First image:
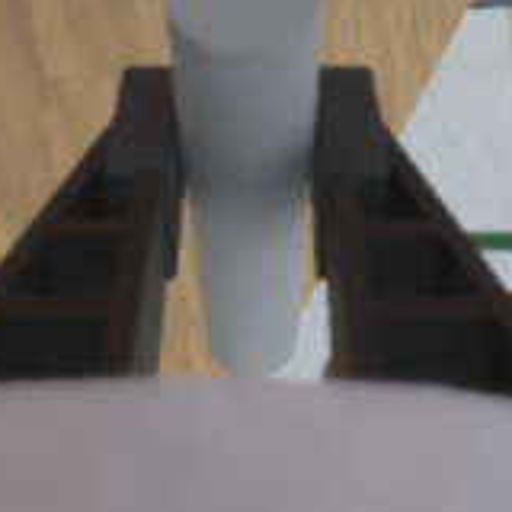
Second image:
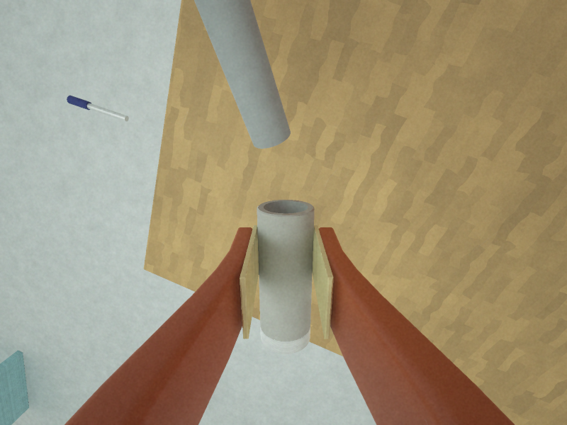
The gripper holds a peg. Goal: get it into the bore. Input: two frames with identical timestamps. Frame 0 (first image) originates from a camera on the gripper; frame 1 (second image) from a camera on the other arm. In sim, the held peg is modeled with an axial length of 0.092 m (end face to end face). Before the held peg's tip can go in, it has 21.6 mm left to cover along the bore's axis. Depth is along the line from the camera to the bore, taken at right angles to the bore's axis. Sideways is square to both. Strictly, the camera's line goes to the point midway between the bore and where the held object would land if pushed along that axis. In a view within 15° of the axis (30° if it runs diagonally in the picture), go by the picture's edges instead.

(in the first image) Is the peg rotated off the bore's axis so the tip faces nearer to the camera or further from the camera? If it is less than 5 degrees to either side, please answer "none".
Further
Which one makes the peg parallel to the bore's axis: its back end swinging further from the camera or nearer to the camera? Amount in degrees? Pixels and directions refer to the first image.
27 degrees further
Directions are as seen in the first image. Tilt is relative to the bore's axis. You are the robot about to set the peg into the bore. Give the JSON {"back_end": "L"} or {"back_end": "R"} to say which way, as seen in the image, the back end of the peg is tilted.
{"back_end": "R"}
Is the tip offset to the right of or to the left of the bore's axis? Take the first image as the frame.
Left
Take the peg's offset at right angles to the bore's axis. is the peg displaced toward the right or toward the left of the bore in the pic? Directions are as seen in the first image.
toward the left
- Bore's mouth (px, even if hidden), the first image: (374, 371)
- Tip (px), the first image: (251, 335)
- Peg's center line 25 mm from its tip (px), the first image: (250, 275)
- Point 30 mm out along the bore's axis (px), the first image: (308, 261)
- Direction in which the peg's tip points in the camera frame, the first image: [0.00, 0.48, 0.88]
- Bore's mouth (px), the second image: (285, 206)
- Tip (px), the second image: (271, 137)
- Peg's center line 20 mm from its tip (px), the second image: (251, 79)
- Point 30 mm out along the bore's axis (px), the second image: (285, 110)
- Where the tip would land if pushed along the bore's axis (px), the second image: (272, 197)
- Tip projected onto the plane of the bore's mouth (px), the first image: (303, 408)
